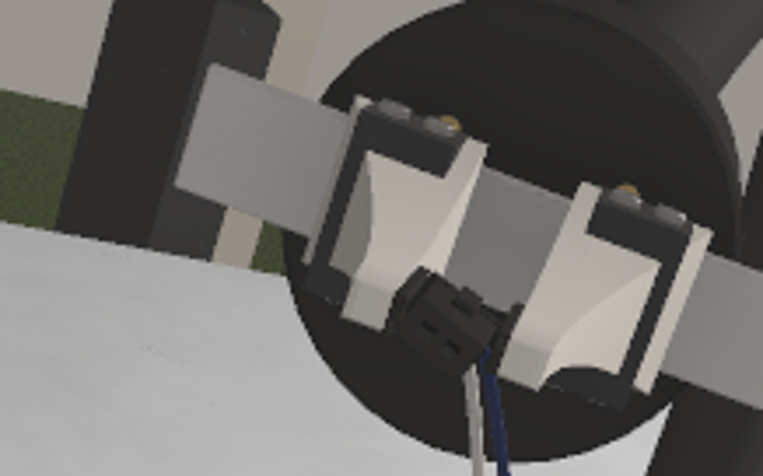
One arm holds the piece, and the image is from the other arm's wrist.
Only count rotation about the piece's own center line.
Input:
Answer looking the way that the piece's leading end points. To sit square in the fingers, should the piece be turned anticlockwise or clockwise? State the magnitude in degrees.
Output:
Clockwise, 18°

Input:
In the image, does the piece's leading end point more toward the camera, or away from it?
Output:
Toward

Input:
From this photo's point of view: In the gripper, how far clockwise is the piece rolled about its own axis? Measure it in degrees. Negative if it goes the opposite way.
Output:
18

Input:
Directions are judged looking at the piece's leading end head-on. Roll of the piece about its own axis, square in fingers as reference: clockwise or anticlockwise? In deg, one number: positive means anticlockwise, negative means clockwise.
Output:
-18

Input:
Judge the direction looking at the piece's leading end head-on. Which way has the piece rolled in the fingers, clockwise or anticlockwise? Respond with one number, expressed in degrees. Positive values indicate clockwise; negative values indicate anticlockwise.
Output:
18
